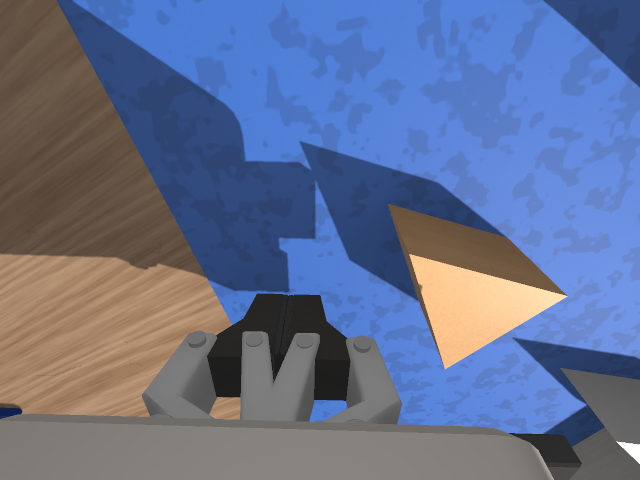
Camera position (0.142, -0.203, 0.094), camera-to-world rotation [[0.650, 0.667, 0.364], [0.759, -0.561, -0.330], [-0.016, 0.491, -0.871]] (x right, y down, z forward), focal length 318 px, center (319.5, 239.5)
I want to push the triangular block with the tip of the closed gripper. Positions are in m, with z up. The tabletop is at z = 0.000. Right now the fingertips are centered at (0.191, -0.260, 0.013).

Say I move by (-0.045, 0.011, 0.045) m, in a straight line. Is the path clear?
Yes
